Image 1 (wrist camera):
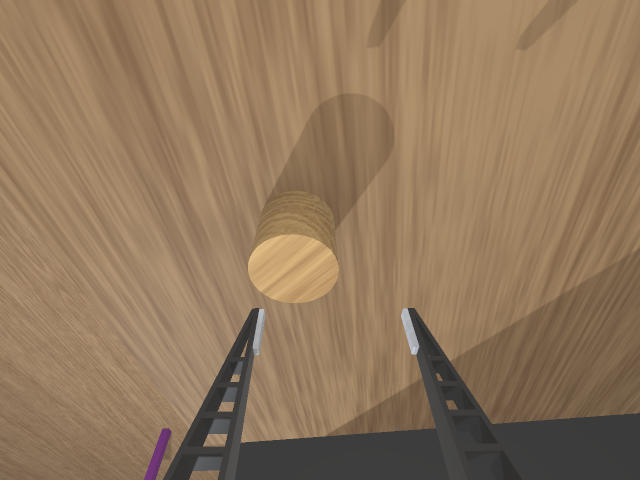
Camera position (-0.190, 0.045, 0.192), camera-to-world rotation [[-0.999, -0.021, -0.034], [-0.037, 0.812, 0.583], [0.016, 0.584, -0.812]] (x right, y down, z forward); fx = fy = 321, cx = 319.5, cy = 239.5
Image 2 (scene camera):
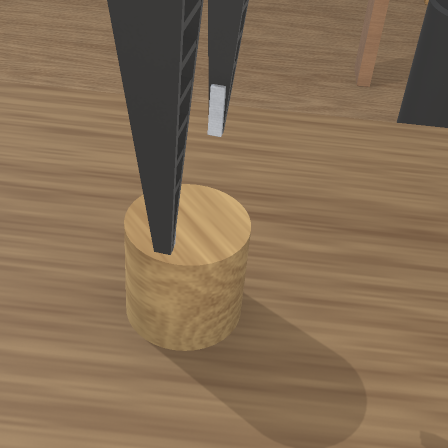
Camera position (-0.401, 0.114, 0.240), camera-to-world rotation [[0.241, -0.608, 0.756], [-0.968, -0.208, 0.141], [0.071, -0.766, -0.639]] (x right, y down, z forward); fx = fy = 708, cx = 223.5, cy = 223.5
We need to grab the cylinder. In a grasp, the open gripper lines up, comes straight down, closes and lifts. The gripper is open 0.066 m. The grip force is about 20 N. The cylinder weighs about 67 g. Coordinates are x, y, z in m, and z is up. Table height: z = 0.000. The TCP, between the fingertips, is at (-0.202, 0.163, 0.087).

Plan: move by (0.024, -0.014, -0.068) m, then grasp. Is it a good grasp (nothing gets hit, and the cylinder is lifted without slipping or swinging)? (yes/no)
no

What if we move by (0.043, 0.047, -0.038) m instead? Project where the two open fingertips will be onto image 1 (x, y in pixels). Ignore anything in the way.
(210, 315) and (311, 315)

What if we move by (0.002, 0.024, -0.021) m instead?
(267, 312) and (381, 312)
